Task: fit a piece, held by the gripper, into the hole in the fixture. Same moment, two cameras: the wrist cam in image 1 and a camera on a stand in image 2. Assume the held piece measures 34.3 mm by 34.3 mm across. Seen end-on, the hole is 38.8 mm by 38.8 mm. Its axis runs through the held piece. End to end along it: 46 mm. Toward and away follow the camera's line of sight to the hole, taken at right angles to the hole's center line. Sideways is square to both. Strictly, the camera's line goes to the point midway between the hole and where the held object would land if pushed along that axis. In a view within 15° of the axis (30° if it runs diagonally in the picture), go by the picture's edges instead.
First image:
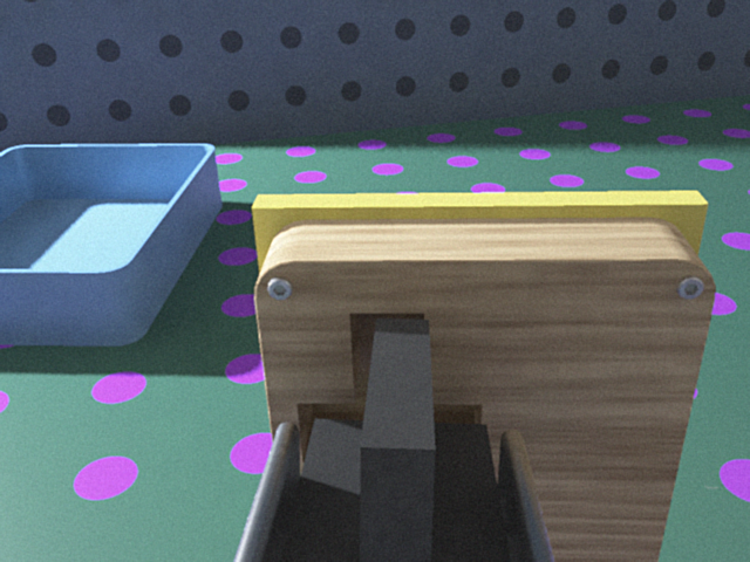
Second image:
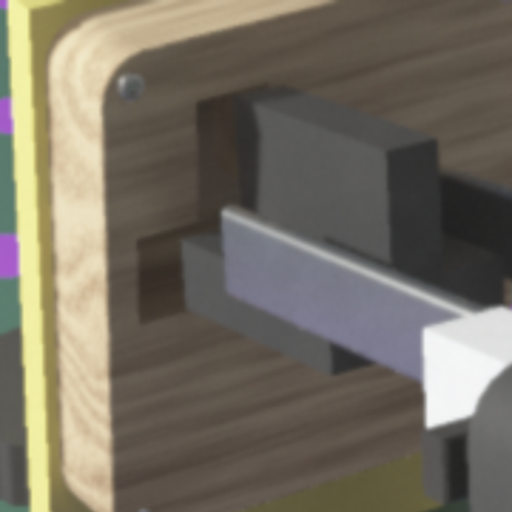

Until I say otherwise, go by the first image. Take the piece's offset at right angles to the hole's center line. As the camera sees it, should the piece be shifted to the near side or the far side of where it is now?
the far side
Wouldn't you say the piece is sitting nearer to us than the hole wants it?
Yes
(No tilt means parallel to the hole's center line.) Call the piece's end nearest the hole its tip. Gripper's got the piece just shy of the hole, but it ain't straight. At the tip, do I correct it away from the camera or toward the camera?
Toward
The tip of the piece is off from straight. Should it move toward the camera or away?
toward
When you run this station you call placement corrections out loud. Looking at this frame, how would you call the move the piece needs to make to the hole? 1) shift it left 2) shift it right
1
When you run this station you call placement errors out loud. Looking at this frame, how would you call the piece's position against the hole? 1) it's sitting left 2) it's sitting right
2
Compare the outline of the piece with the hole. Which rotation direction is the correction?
Counterclockwise
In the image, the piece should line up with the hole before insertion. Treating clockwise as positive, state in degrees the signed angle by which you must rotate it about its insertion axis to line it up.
-2°
